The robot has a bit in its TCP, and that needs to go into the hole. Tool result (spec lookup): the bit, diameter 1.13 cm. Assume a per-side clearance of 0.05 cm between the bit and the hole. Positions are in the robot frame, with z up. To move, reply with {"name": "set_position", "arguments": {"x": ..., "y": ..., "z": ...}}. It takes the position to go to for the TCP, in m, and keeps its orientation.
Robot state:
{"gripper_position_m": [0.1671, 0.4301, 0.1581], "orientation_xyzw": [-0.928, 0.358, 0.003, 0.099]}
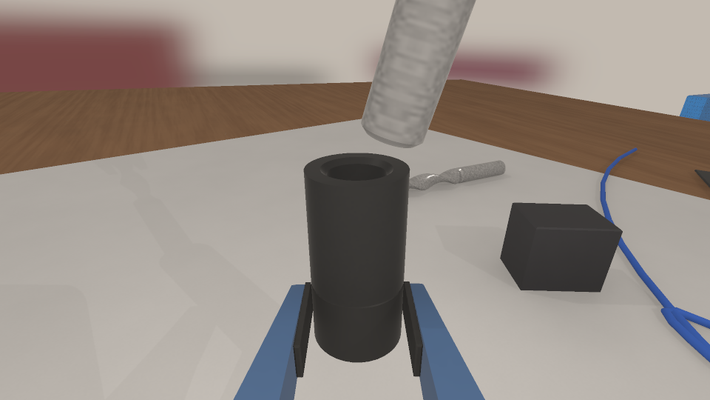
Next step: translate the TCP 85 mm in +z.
{"name": "set_position", "arguments": {"x": 0.1671, "y": 0.4301, "z": 0.2431}}
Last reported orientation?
[-0.928, 0.358, 0.003, 0.099]
